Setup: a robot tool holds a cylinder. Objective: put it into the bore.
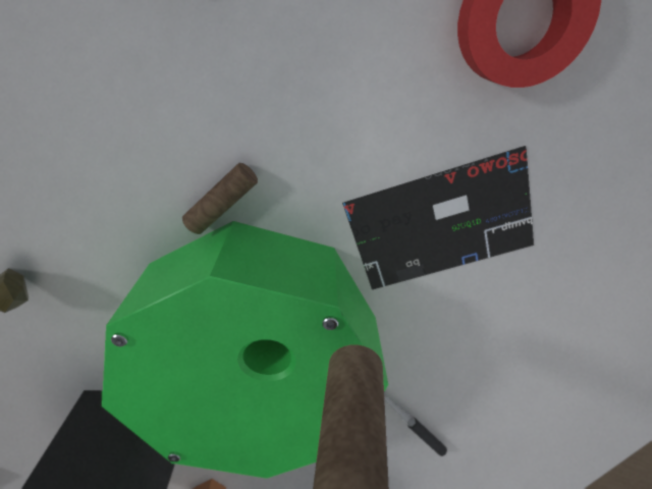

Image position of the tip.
[355, 366]
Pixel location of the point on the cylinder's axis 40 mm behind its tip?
[351, 460]
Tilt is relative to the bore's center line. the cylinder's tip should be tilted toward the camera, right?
yes
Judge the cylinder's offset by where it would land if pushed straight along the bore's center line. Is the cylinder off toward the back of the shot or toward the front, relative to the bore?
Toward the front
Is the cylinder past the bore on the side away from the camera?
No
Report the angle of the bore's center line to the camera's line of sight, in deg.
47°
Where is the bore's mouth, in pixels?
[266, 361]
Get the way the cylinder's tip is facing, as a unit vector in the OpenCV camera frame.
[0.10, -0.42, 0.90]
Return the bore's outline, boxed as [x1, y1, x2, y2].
[242, 342, 291, 378]
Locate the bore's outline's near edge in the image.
[266, 342]
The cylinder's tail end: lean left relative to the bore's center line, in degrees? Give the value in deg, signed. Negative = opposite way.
7
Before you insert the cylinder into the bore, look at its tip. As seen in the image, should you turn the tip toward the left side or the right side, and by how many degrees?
The left side, 7 degrees
